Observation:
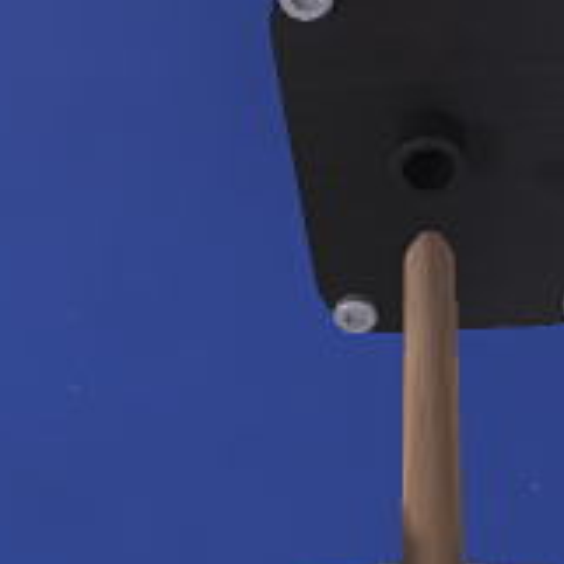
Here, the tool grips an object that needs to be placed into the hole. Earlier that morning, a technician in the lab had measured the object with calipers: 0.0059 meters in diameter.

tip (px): [429, 240]
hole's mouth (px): [429, 170]
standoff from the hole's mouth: 14.5 mm
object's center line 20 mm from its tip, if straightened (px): [430, 356]
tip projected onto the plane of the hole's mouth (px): [429, 171]
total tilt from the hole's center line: 0°
